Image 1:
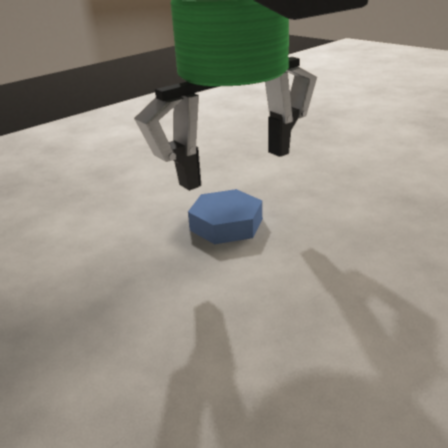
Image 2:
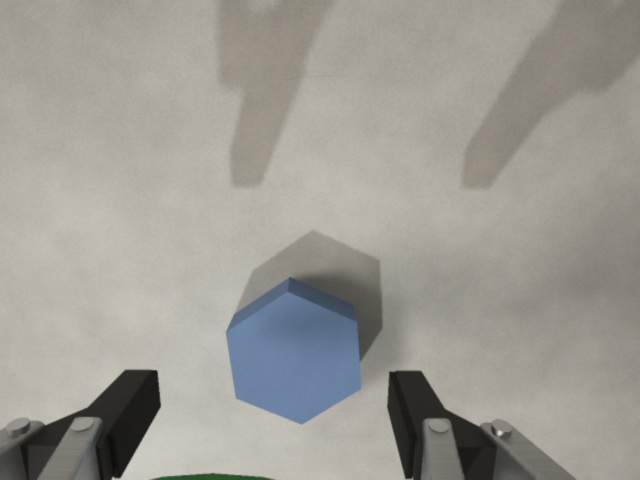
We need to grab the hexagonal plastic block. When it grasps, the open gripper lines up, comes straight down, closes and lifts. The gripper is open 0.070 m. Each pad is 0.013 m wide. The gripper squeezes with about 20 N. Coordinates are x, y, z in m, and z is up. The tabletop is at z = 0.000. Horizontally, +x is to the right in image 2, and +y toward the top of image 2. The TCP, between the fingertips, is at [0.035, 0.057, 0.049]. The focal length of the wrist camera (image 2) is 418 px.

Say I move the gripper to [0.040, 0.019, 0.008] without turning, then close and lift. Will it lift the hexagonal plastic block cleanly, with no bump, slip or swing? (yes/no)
no

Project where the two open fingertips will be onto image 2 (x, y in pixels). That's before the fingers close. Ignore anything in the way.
[216, 409] and [380, 410]

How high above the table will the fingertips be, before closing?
0.008 m
